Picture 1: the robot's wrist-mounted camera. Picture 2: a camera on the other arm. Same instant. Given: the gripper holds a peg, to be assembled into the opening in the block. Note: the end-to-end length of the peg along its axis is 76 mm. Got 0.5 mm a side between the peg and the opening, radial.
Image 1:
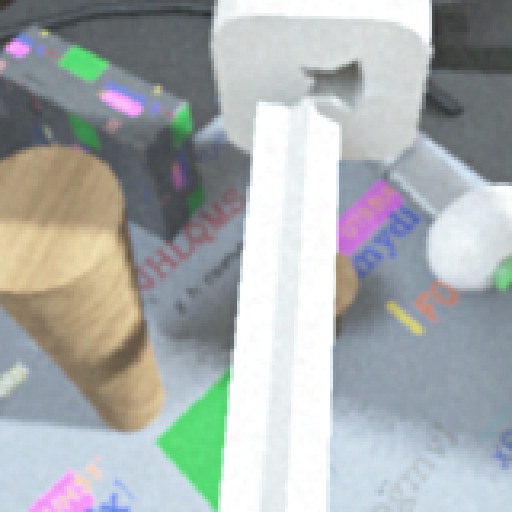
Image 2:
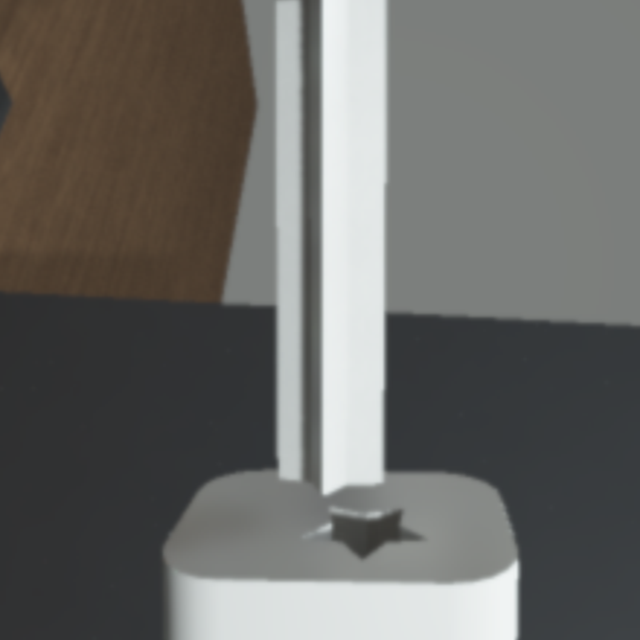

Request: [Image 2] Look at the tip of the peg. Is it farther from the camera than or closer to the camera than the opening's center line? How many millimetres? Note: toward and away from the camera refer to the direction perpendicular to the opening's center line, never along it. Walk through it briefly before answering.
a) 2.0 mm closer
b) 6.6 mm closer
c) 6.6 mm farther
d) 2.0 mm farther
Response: Image 2: tip at (333, 474), opening at (365, 529)
Image 1: tip at (294, 121), opening at (340, 86)
Let g be the gap along the axis, d the offset away from image 2's camera, and s the offset to the right in image 2
s ≈ -3.6 mm
In image 2 it looks 6.0 mm out along the axis: 0.91 g + 0.41 d + 0.01 s = 6.0
In image 1 it looks -6.4 mm across the axis (right is positive): -1.0 d - 0.05 s = -6.4
Solving: g = 3.7 mm, d = 6.6 mm
Answer: c

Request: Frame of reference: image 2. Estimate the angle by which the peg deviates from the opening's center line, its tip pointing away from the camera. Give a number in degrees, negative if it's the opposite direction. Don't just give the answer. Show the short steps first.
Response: If it were straight, the peg would be seen about 70° from end-on
It's seen about 70° from end-on
Its tail end leans 70 - 70 = 0°
Answer: 0

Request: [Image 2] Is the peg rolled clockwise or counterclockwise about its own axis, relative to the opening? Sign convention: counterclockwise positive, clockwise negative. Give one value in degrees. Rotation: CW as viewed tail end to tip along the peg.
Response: -6
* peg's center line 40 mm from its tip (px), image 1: (273, 415)
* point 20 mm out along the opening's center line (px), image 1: (336, 215)
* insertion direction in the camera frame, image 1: [0.04, -0.81, 0.59]
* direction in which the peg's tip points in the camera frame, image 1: [0.04, -0.81, 0.59]
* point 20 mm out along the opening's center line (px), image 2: (365, 346)
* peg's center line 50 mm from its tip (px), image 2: (333, 30)
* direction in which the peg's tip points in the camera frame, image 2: [-0.01, 0.99, 0.10]
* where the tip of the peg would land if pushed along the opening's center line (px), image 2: (333, 505)
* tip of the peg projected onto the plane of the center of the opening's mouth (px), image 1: (295, 100)
